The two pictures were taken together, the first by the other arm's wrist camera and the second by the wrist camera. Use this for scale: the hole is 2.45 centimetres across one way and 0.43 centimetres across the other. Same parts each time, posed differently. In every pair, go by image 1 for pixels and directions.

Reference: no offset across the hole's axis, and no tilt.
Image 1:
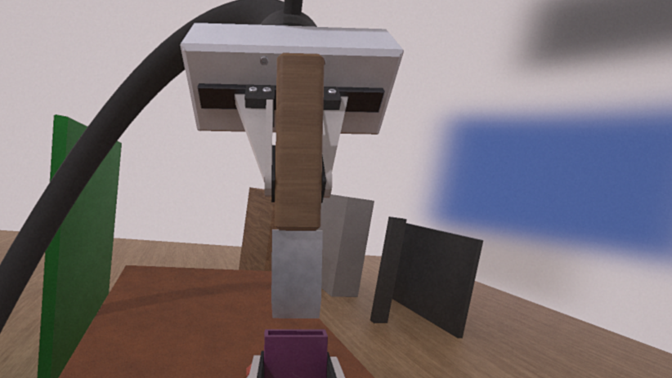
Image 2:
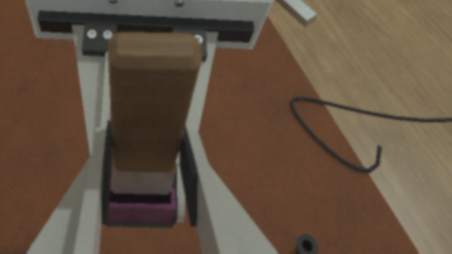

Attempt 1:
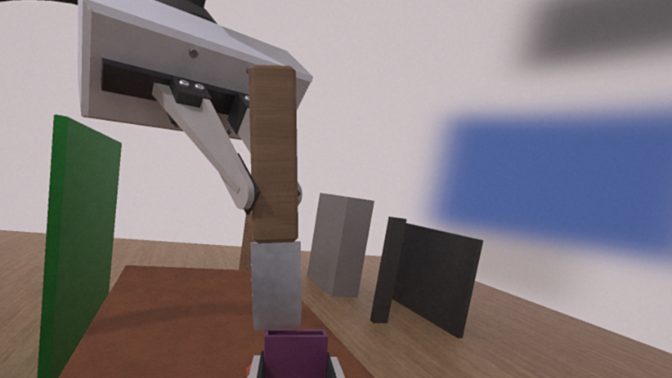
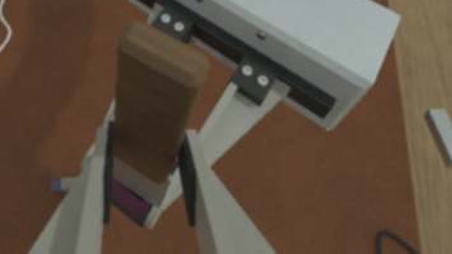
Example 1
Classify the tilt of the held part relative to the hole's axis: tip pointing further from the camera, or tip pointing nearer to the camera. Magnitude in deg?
1° further

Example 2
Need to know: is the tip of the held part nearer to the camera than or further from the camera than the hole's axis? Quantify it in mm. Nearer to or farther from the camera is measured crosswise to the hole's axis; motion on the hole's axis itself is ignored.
0.8 mm further

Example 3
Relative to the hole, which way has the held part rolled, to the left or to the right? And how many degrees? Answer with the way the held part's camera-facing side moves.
5° right
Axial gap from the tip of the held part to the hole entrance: 1.6 mm
